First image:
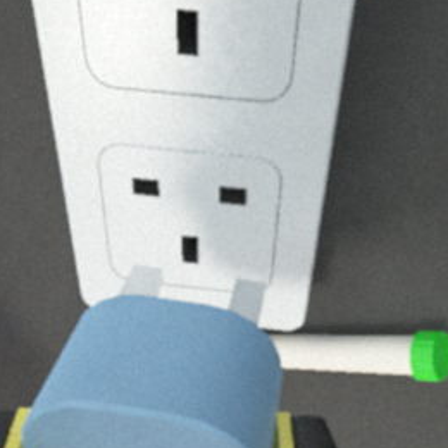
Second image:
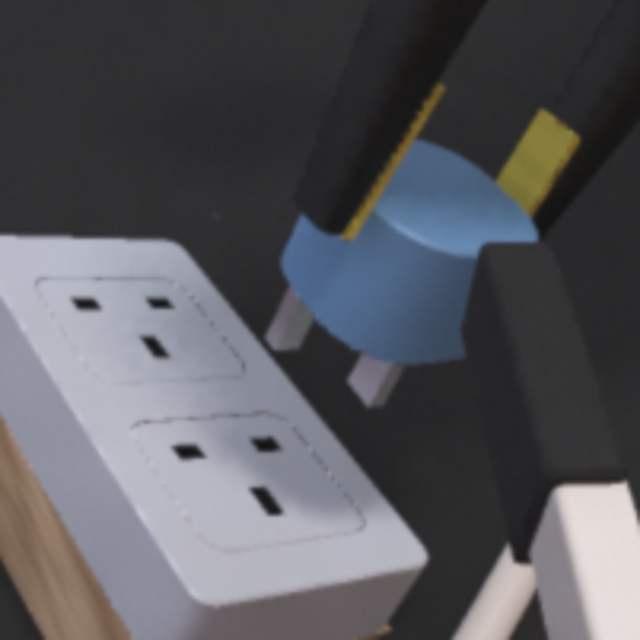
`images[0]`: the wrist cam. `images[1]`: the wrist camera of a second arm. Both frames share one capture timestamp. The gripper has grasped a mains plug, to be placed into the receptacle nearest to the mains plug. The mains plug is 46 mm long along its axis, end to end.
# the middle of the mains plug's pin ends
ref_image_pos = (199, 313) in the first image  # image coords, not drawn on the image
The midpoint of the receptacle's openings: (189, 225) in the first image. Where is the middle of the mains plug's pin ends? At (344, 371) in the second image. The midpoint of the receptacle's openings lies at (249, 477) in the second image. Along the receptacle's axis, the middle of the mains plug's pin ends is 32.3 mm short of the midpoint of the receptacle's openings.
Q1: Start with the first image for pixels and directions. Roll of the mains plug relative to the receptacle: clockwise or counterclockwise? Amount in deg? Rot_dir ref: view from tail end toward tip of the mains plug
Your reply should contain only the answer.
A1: 0 degrees
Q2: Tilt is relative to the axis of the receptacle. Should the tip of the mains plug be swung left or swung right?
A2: It should be swung left.
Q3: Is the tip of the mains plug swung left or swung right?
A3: It's swung right.
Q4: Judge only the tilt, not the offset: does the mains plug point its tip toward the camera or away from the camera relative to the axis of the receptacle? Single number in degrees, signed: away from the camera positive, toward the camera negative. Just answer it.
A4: -2
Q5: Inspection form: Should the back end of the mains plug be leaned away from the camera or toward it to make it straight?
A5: The back end should be leaned 2° toward the camera.
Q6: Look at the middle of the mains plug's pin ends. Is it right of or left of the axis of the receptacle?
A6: Right
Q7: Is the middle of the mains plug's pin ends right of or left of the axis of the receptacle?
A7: Right
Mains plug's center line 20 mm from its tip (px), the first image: (178, 376)
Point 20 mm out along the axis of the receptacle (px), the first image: (174, 268)
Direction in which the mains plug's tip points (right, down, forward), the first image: [0.16, -0.69, 0.70]
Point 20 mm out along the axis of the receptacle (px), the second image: (285, 409)
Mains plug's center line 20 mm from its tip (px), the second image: (383, 296)
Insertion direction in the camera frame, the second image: [-0.36, 0.81, 0.46]
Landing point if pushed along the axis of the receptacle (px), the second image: (283, 482)
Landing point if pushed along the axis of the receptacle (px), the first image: (219, 237)
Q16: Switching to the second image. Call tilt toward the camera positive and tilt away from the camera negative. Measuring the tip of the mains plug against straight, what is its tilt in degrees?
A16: -3°
